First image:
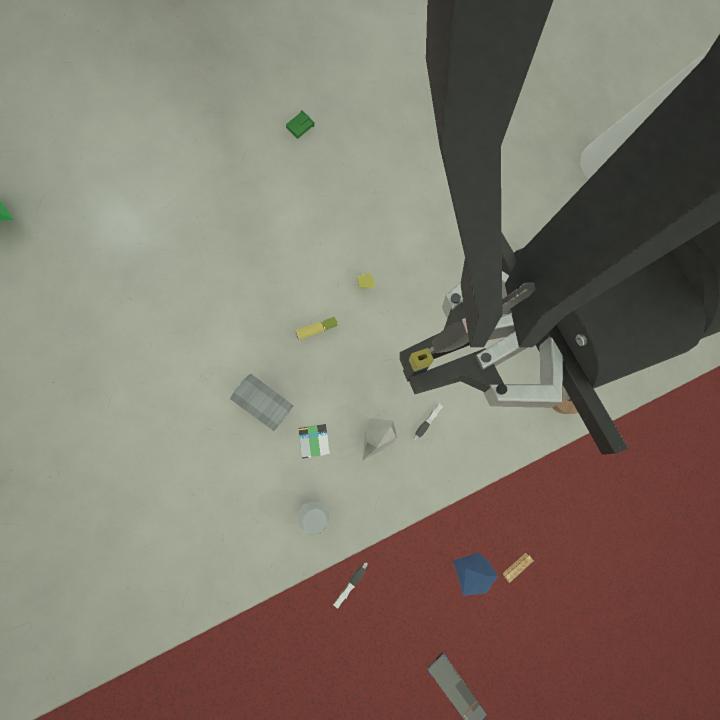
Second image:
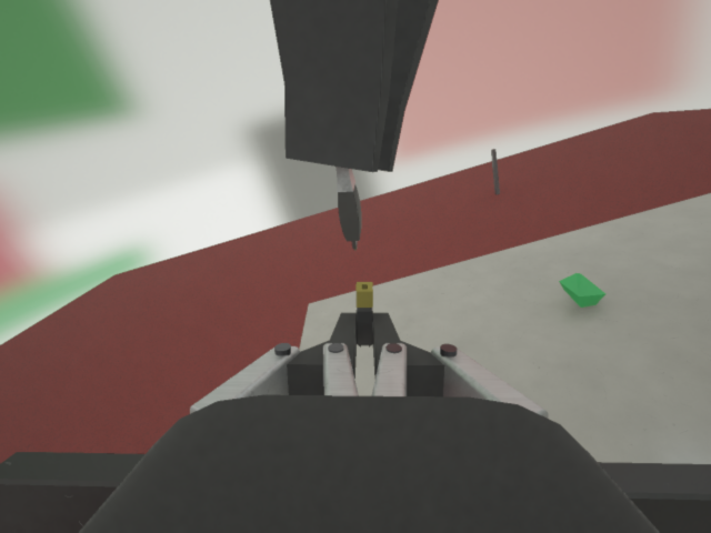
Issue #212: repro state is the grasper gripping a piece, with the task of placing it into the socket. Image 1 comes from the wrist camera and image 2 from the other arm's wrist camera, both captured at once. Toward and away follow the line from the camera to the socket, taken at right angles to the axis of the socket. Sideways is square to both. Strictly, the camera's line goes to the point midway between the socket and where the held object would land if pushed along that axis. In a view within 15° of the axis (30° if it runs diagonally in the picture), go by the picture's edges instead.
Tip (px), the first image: (430,352)
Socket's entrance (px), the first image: (422,357)
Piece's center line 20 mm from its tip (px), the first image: (464,330)
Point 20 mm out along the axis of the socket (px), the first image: (433,338)
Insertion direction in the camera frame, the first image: [-0.05, 0.34, 0.94]
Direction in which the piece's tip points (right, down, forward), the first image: [-0.41, 0.34, 0.85]
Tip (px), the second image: (355,248)
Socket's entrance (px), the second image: (364,286)
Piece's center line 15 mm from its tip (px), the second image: (350,212)
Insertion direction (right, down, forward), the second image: [0.02, 0.94, 0.34]
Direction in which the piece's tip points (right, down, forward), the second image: [0.12, 0.76, 0.64]
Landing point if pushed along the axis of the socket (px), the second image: (356,285)
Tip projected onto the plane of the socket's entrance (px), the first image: (422,364)

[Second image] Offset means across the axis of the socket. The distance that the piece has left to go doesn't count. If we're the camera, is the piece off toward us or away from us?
away from us

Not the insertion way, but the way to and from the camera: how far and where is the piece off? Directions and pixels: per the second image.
1 mm too far from the camera

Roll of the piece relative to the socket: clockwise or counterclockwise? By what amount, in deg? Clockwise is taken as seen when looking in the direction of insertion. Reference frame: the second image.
Can't tell exactly from this view: somewhere between 19° clockwise and 10° counterclockwise. I'd look again from closer, or from another side.

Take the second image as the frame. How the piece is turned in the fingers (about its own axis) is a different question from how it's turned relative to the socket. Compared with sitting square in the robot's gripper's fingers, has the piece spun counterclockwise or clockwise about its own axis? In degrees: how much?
Hard to tell from this view: probably between 1° clockwise and 28° counterclockwise. A closer look or another angle would help.

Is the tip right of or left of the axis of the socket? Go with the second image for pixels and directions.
Left

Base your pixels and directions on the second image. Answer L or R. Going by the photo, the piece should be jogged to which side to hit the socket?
R

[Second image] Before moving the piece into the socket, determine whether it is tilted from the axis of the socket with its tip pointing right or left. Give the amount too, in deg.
6° right

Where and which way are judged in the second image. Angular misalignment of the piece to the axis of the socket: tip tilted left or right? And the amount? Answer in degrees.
6° right

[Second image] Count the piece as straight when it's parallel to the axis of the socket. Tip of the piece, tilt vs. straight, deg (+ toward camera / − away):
-20°

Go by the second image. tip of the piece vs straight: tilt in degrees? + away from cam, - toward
+20°

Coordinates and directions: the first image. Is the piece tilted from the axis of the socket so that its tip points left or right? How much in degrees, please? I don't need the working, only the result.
16° left

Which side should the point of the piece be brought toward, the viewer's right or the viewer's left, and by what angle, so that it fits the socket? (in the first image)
The viewer's right, 16°
